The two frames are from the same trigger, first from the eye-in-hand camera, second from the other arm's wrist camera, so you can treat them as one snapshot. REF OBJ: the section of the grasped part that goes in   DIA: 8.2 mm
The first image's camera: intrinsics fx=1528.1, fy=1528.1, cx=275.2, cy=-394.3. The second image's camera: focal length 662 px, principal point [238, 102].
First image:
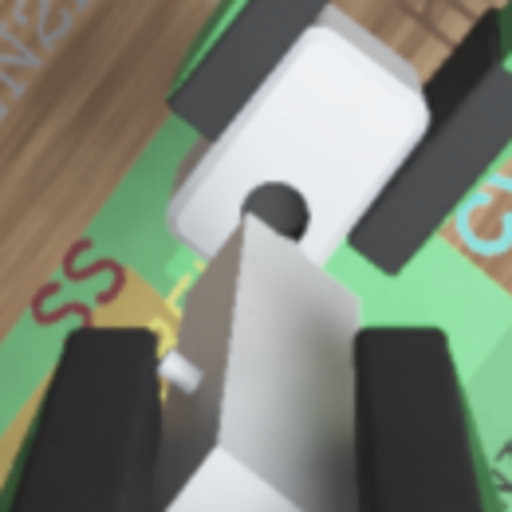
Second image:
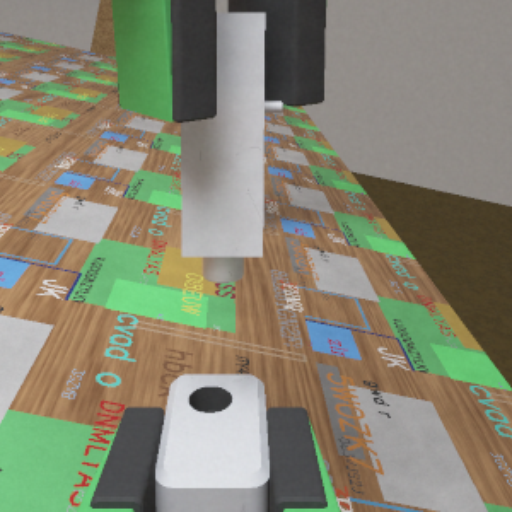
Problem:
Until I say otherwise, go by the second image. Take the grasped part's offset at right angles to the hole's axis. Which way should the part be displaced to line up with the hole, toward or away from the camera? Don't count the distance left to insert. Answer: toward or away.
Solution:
away
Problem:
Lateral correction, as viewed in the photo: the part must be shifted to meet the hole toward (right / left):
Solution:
Left
